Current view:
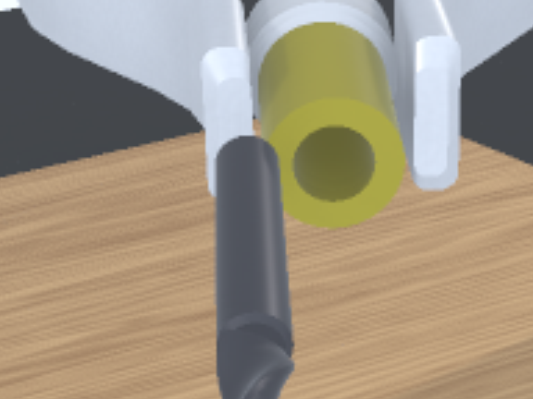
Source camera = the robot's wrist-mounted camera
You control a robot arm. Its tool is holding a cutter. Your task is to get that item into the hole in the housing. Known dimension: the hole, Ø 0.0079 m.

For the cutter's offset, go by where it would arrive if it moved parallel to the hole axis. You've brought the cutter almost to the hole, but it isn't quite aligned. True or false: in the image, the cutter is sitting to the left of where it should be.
True
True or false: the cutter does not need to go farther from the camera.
False
